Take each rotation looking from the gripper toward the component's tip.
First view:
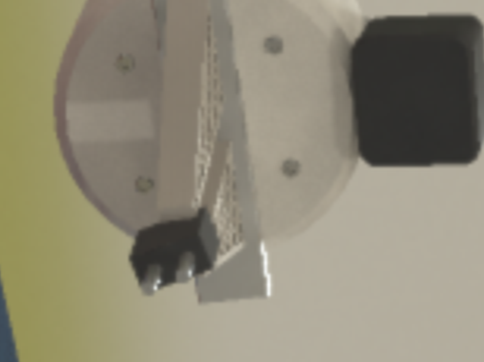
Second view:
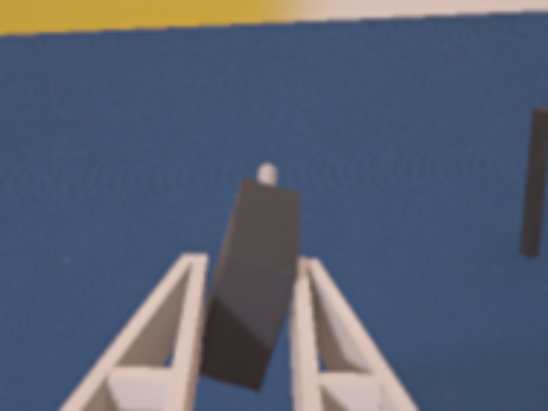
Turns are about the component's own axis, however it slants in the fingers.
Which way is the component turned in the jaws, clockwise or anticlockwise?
Clockwise
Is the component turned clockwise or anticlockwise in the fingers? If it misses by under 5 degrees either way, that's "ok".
Clockwise
